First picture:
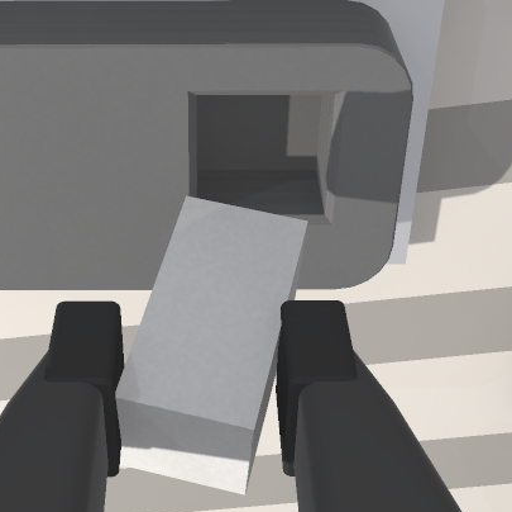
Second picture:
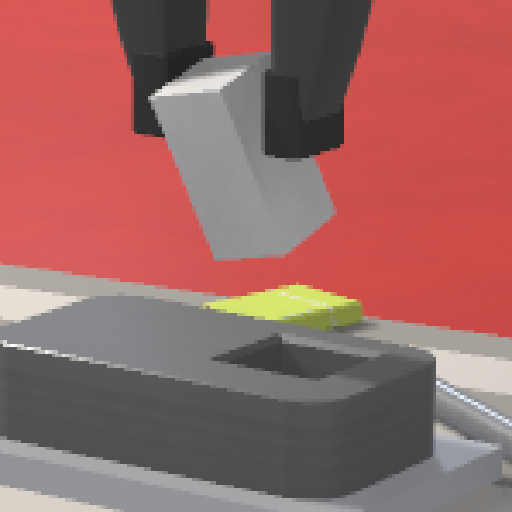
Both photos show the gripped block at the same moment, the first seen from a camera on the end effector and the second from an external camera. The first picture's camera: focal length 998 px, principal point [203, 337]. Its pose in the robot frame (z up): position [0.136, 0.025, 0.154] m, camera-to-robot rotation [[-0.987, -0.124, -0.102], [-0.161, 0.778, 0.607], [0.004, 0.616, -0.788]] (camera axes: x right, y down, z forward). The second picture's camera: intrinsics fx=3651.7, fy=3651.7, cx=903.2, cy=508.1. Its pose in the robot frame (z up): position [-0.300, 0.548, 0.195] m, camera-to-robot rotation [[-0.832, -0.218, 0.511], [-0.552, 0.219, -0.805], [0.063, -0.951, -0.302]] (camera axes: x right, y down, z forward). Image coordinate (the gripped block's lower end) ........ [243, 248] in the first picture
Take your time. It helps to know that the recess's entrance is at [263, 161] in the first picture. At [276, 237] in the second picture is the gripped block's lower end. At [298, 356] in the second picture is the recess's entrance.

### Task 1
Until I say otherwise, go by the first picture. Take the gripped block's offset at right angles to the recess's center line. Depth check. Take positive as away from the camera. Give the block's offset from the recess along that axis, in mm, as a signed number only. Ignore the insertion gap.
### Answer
+1.3

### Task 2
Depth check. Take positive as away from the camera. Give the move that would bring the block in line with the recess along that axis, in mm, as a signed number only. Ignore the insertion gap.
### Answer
-1.3

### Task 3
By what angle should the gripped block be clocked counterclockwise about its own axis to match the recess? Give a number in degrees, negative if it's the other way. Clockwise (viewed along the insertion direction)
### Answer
4

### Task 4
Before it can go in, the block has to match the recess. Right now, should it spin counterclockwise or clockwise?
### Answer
counterclockwise

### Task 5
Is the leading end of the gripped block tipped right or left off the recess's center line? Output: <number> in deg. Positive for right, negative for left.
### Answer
16

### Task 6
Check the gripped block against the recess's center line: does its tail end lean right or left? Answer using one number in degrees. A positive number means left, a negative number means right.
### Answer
16

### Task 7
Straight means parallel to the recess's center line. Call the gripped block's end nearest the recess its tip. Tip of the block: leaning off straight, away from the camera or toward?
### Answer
Toward

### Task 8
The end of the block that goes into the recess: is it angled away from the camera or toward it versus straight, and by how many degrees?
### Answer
Toward the camera, 15°

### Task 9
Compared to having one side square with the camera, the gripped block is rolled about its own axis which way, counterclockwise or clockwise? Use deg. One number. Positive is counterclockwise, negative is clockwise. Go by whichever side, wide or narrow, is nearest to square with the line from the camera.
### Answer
8
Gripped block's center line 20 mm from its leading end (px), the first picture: [205, 372]
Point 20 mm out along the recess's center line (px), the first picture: [271, 234]
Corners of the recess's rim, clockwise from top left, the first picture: [196, 98], [335, 98], [325, 218], [196, 219]
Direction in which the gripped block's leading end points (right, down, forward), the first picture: [0.25, -0.79, 0.56]
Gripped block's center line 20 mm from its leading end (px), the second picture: [234, 131]
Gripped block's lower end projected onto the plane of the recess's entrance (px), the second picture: [274, 354]
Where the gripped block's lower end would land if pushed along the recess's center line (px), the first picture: [238, 171]
